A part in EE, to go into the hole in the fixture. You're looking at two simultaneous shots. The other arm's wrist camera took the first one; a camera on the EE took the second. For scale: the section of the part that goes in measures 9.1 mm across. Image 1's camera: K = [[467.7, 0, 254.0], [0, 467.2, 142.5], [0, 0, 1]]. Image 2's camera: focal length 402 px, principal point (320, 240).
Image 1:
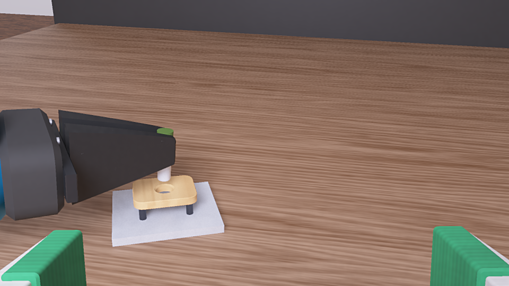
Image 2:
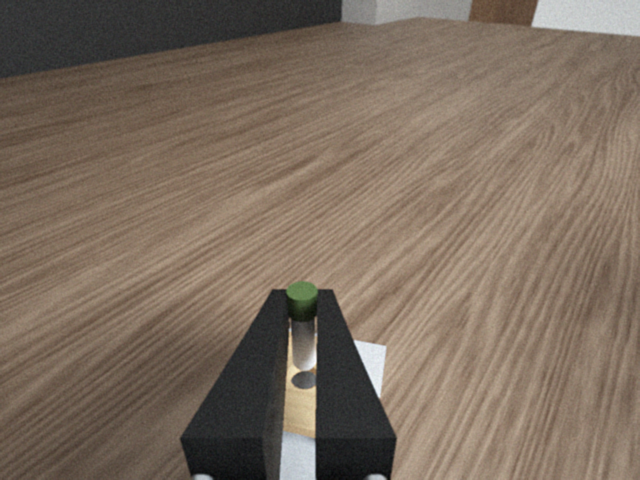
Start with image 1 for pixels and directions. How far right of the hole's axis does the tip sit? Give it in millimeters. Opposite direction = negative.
0.0

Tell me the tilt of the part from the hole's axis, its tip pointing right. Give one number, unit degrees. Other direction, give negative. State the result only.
-4

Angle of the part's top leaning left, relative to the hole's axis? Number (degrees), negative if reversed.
-4

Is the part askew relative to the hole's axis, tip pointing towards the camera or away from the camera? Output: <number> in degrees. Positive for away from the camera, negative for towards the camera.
-2

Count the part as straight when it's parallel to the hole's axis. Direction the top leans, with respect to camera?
Away from the camera.

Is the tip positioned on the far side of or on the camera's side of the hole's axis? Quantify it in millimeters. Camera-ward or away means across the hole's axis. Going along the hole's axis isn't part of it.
0.0 mm
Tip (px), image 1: (163, 178)
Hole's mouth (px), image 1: (164, 188)
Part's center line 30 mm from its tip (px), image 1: (165, 138)
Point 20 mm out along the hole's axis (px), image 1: (163, 162)
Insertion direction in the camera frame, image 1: [-0.03, 0.92, 0.39]
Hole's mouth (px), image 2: (304, 374)
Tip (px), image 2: (304, 362)
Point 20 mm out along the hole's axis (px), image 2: (303, 341)
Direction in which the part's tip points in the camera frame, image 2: [0.00, 0.86, 0.51]
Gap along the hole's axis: 7.6 mm
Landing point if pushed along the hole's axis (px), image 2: (304, 374)
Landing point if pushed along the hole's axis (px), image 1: (164, 188)
